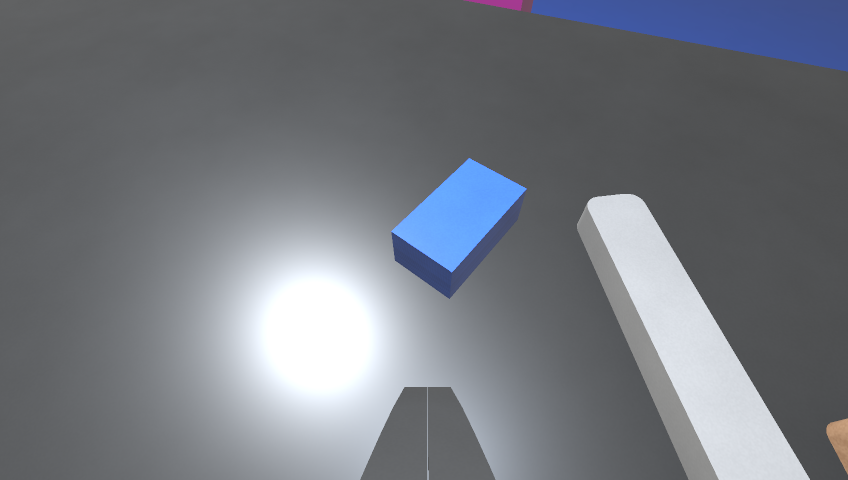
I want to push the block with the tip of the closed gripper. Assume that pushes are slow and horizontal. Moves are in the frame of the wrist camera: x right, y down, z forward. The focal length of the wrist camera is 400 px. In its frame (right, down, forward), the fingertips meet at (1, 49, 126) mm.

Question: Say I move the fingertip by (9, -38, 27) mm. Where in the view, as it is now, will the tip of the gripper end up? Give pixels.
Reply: (451, 267)

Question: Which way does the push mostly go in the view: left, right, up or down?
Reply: up

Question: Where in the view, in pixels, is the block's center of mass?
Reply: (459, 225)

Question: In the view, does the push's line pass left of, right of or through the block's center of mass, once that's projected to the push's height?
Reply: Through it

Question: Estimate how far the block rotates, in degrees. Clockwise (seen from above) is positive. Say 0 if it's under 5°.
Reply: 0

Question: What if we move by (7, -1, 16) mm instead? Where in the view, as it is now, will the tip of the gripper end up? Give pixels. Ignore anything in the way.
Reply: (447, 373)
